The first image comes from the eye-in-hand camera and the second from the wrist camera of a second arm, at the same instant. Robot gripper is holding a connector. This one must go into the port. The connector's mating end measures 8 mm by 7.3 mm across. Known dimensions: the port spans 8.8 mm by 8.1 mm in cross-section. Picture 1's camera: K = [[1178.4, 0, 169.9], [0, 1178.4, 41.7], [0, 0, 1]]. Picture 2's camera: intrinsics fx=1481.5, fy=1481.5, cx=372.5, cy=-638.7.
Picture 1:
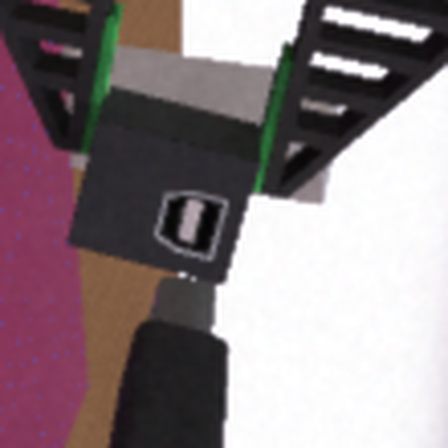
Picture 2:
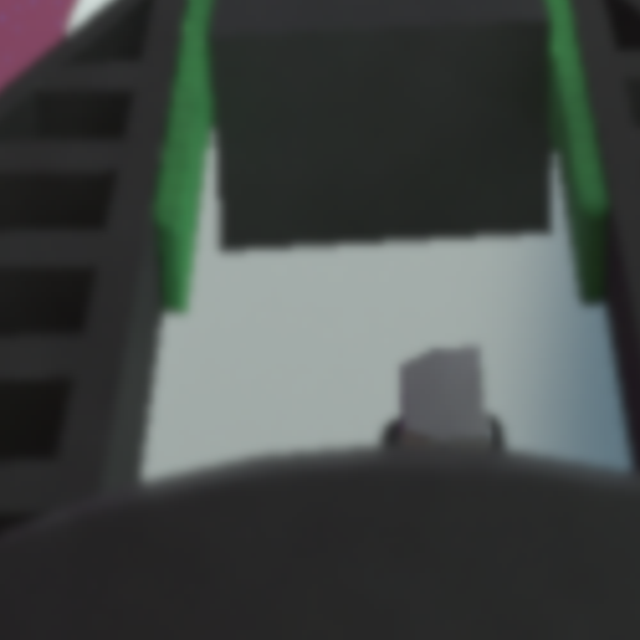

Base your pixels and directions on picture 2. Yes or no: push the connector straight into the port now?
No. Tilt the connector's back end 12° to the near side, pivoting on its tip. Then slide it straight in.
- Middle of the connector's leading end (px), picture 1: (182, 300)
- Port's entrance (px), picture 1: (190, 222)
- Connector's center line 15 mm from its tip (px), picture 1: (172, 382)
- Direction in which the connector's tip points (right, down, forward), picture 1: [0.09, -0.44, 0.90]
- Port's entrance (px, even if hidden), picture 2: (435, 132)
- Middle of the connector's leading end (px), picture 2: (443, 393)
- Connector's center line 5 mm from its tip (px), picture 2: (444, 431)
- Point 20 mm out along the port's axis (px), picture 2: (438, 340)
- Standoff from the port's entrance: 25 mm
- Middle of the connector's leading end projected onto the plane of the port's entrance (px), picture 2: (438, 133)
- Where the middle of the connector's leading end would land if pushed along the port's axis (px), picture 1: (192, 222)
